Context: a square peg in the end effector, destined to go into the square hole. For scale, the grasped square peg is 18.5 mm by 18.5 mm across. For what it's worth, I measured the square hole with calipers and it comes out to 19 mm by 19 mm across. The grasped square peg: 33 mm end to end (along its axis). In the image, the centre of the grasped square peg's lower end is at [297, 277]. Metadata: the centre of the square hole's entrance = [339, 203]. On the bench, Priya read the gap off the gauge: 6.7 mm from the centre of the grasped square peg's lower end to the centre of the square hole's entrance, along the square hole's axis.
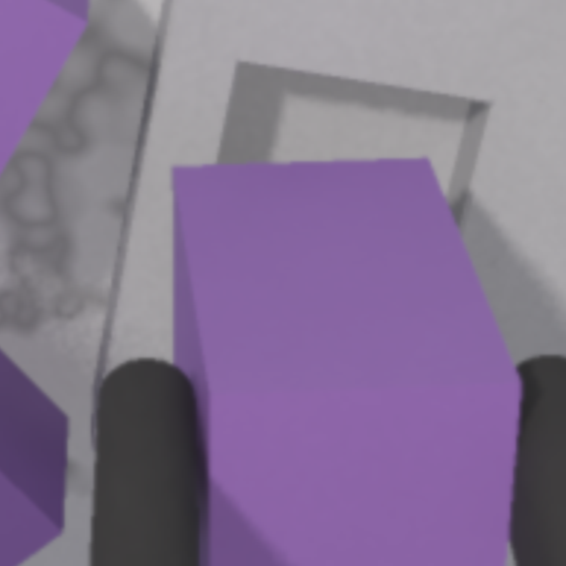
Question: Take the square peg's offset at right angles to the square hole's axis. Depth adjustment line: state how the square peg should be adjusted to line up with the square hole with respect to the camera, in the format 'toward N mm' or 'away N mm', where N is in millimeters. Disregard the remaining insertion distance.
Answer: toward 2.3 mm
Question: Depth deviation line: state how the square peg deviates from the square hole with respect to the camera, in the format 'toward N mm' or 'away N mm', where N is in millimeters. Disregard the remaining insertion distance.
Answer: away 2.3 mm
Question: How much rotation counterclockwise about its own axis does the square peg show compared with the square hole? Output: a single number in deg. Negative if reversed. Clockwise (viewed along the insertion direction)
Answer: 10.4
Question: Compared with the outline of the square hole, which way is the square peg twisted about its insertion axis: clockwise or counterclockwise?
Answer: It's twisted counterclockwise.
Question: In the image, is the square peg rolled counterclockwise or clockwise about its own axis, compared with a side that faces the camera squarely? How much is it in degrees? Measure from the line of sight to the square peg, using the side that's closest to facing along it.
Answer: clockwise, 14.1°
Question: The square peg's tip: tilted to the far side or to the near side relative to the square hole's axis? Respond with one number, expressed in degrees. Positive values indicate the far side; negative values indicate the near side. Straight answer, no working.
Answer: -1.2
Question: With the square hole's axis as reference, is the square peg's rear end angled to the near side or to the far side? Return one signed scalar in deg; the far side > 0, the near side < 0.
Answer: 1.2
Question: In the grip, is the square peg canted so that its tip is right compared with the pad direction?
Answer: no
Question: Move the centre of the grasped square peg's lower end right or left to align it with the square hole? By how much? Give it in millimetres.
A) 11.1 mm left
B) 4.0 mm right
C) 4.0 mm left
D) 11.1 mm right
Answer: B
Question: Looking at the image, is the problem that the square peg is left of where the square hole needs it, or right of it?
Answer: It's left of it.
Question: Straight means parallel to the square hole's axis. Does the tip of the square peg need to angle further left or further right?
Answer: Further right
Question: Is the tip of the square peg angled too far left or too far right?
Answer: Too far left
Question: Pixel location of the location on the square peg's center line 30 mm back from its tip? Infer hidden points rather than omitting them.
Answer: [352, 491]
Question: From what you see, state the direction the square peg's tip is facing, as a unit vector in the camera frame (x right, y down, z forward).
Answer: [-0.06, -0.51, 0.86]
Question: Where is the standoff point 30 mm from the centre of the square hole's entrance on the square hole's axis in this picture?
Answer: [377, 392]
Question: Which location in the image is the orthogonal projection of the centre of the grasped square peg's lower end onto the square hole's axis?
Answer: [347, 240]
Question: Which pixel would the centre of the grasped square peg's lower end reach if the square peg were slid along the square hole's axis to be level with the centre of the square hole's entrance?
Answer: [292, 239]
